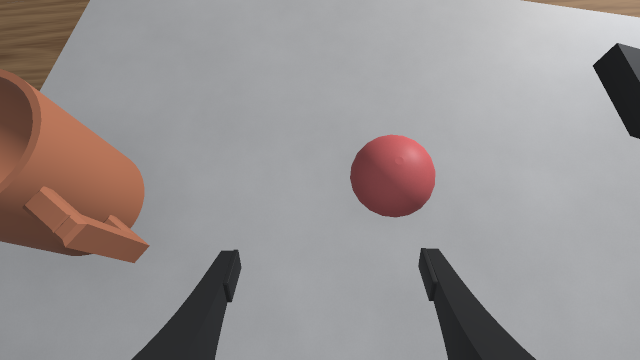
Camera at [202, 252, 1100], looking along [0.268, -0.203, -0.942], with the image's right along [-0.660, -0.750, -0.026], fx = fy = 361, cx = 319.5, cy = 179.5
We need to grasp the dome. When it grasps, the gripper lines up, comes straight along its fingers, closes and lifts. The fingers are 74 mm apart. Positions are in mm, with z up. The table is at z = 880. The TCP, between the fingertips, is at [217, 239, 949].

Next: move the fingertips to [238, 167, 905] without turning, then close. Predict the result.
It slips out of the fingers as they lift.

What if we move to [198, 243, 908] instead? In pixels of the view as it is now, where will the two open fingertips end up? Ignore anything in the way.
[276, 302] and [423, 301]

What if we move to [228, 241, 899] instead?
[247, 257] and [381, 256]

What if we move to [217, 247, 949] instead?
[225, 270] and [406, 269]

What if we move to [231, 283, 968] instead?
[104, 305] and [314, 304]
